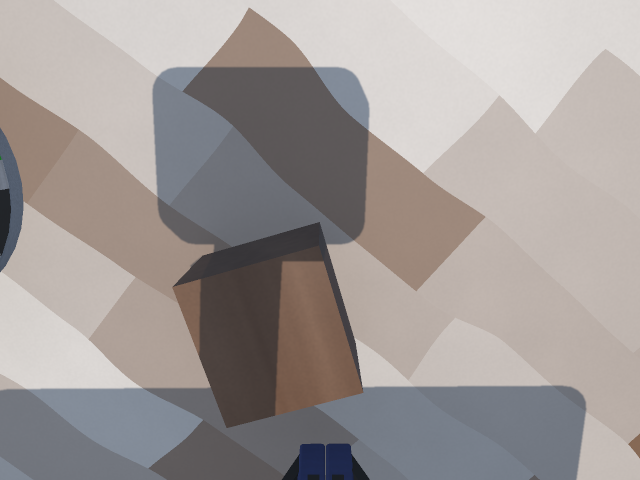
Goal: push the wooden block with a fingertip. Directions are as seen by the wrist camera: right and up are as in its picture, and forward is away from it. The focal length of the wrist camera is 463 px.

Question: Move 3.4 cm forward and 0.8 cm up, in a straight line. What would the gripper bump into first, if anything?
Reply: The table
